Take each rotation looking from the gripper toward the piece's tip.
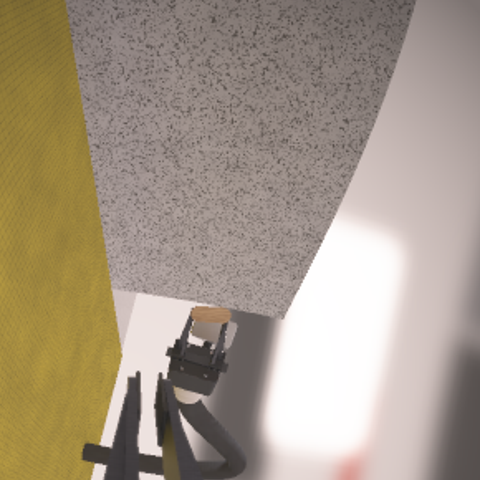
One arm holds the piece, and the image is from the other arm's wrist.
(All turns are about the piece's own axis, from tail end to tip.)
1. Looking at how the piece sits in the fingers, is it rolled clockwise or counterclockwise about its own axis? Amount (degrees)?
13 deg clockwise

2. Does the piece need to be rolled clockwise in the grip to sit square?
No
